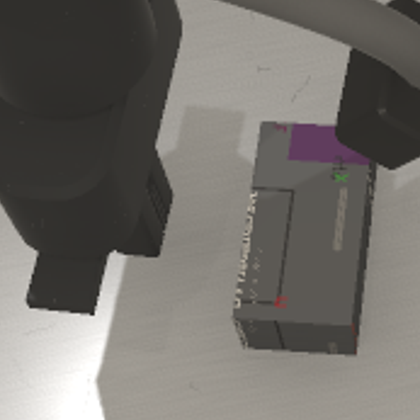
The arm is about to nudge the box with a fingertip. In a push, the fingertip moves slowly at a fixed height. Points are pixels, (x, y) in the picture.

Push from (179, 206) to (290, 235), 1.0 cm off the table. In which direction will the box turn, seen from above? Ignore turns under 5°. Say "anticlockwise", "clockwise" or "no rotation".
no rotation
